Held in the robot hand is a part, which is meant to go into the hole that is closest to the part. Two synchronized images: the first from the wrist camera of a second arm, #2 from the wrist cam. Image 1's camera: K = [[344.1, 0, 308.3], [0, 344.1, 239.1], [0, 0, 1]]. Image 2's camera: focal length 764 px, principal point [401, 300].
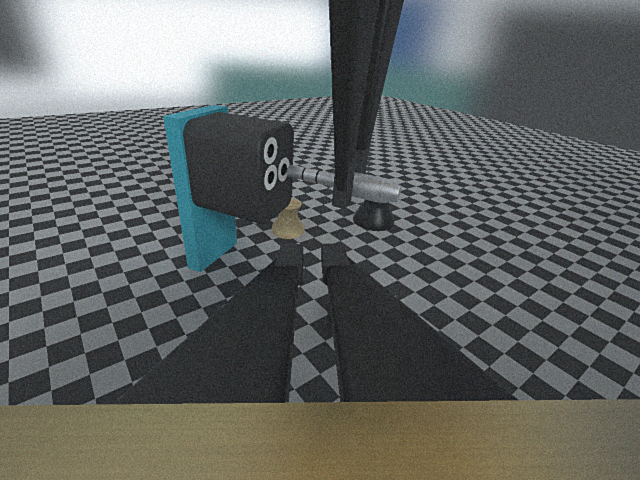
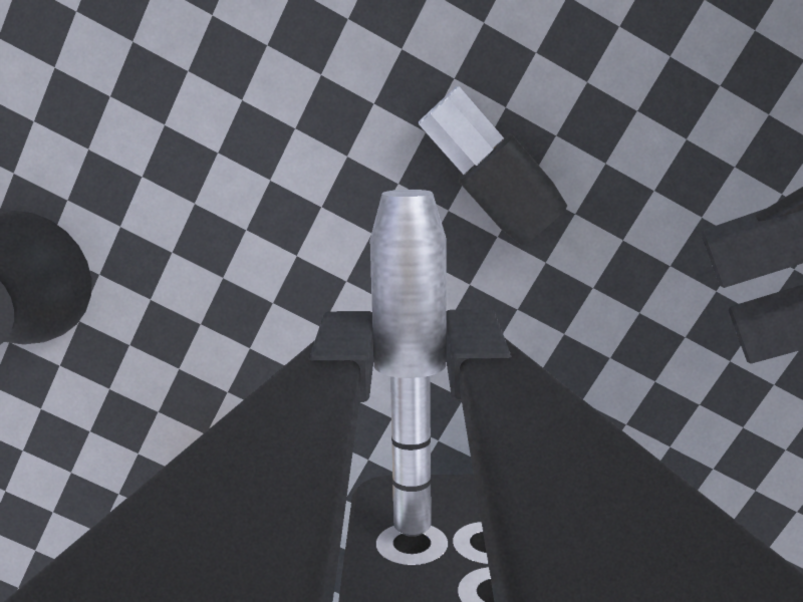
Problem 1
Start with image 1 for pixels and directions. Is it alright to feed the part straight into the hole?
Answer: Yes. It's lined up and straight, so slide it straight in.
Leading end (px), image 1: [288, 170]
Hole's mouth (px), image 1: [283, 169]
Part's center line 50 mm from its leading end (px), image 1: [383, 190]
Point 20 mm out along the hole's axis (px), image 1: [319, 177]
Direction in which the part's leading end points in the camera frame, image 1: [-0.91, -0.26, 0.34]
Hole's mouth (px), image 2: [411, 542]
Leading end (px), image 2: [412, 528]
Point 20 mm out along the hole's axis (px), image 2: [410, 436]
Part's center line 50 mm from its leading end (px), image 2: [408, 241]
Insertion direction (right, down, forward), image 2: [0.02, 0.96, 0.28]
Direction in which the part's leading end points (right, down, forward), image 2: [0.02, 0.96, 0.28]
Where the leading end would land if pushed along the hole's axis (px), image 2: [412, 542]
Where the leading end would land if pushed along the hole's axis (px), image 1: [283, 169]
